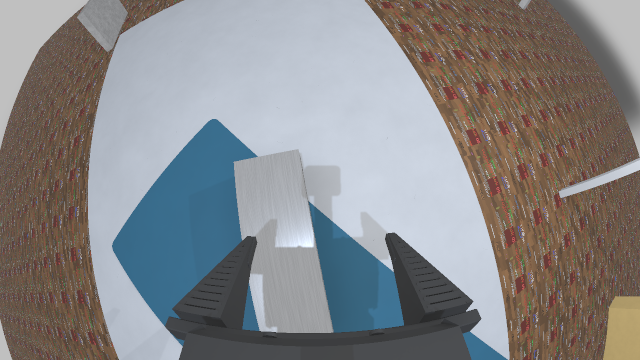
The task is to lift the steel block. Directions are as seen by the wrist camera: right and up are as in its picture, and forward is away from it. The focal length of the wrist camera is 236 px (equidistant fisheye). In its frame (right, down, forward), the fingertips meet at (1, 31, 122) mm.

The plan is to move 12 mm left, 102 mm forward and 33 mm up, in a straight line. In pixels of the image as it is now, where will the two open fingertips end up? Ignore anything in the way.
(272, 179) and (345, 177)

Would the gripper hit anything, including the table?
Yes

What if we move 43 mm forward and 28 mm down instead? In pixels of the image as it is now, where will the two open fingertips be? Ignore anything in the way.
(273, 261) and (368, 259)

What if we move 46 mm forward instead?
(272, 224) and (368, 221)
